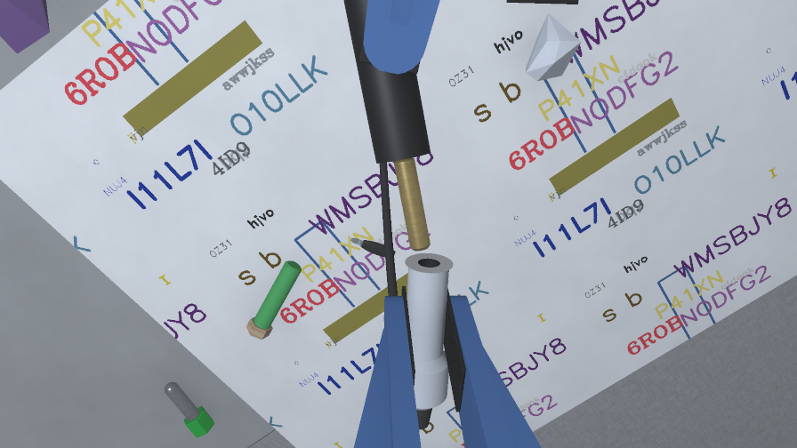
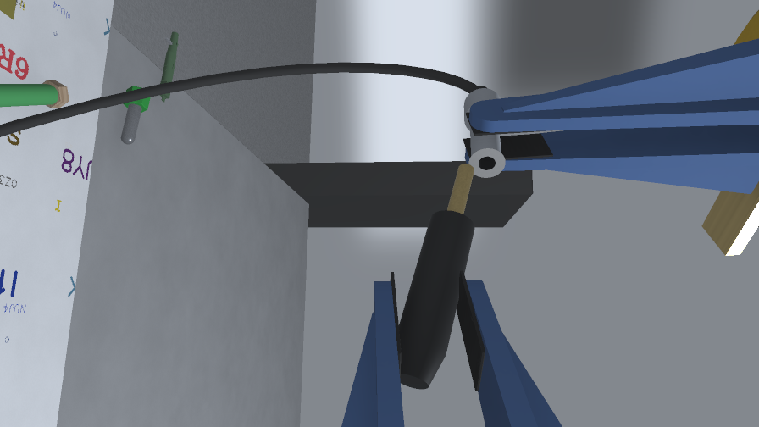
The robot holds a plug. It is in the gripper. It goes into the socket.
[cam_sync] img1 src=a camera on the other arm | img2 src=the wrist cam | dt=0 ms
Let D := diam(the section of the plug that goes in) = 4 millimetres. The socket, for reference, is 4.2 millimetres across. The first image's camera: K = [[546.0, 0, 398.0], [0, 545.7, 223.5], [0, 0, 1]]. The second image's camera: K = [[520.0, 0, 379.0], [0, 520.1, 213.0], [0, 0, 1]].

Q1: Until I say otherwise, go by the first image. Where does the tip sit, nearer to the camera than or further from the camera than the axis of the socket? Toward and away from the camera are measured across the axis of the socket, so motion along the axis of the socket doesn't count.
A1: further

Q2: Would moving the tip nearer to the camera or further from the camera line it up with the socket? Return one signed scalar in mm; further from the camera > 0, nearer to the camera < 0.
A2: -4.7

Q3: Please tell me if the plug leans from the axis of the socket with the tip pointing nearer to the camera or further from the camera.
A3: nearer

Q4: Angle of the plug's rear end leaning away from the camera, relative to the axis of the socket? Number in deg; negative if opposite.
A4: 9

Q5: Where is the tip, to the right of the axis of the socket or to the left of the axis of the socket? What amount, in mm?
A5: left, 1.7 mm

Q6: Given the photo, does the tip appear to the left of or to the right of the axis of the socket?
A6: left

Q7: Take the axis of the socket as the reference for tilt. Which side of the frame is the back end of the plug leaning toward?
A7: Left
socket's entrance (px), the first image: (429, 263)
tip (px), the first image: (420, 248)
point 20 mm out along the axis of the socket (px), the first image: (435, 158)
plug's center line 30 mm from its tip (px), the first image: (391, 93)
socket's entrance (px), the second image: (486, 163)
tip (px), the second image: (466, 167)
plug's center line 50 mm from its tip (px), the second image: (418, 353)
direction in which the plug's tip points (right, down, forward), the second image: [0.28, -0.78, 0.56]
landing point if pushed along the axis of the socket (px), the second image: (466, 165)
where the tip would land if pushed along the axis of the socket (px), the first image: (420, 252)
